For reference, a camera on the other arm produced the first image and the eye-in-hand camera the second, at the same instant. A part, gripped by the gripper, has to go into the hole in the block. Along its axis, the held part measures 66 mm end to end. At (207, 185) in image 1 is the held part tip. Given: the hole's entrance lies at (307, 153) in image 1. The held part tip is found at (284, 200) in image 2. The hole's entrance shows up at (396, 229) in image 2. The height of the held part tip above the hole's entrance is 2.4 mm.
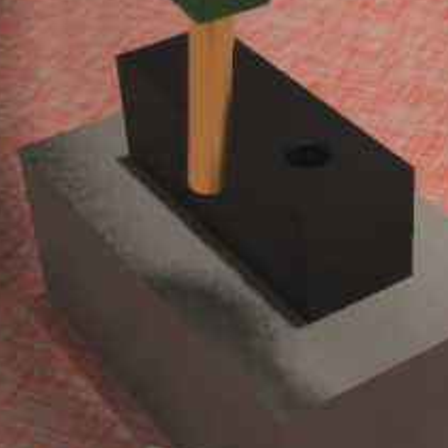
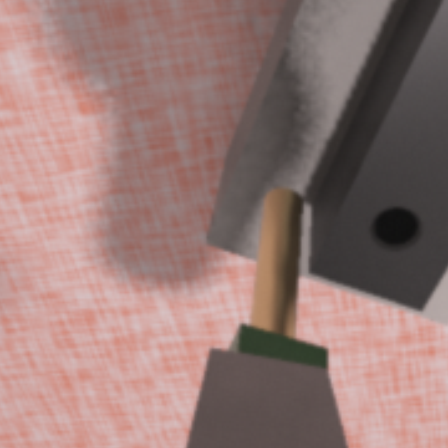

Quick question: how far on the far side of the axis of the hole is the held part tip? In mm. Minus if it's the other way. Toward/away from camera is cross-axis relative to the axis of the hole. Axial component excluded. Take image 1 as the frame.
-12.3

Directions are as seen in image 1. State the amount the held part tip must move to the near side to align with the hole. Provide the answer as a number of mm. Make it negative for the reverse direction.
-12.3

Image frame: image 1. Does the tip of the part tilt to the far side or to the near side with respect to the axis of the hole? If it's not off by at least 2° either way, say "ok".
far side

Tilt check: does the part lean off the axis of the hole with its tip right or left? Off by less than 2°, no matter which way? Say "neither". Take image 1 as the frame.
left

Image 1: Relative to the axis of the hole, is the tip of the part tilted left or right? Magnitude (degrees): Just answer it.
left, 5°

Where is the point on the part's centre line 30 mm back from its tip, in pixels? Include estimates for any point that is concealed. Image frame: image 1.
(211, 46)

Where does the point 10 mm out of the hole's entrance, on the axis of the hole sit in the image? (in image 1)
(305, 108)

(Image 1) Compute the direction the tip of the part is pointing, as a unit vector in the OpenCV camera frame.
[-0.09, 0.74, 0.67]

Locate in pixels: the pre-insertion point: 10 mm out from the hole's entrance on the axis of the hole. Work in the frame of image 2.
(399, 258)

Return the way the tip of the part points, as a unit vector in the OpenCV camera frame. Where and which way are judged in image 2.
[0.01, -0.64, 0.77]

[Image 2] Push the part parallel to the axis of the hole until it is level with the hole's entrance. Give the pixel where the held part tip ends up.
(284, 194)

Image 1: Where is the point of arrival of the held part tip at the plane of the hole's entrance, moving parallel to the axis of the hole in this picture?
(208, 196)

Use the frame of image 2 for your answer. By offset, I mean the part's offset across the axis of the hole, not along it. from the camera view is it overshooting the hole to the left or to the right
to the left

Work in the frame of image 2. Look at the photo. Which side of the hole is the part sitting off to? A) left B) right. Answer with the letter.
A

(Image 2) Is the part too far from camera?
No

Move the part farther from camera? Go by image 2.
Yes
